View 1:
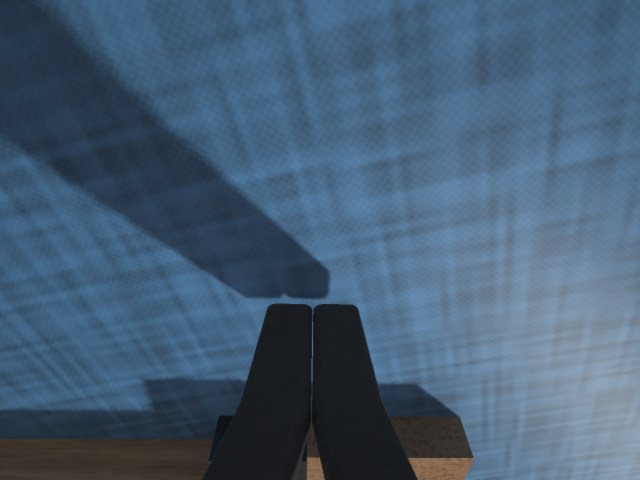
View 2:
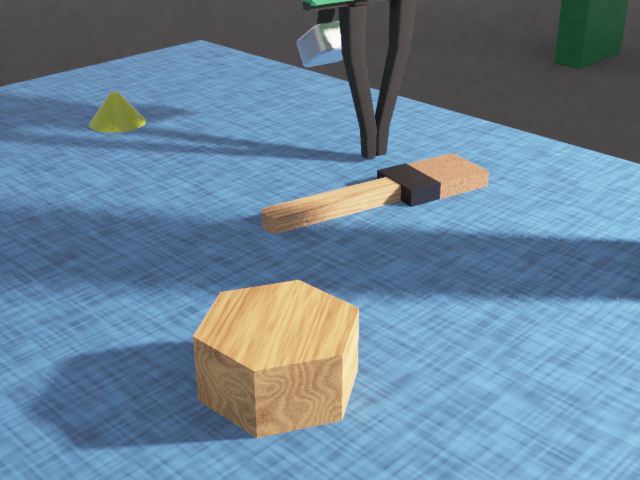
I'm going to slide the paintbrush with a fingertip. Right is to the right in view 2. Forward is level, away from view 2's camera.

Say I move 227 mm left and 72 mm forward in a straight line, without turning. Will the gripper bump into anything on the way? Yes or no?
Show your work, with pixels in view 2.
Path of the gripper's tip: [373, 154] to [109, 124]
Height above the table: 5 mm to 5 mm
After 222 mm, a finger hits the plastic cone at [126, 124].
Answer: Yes
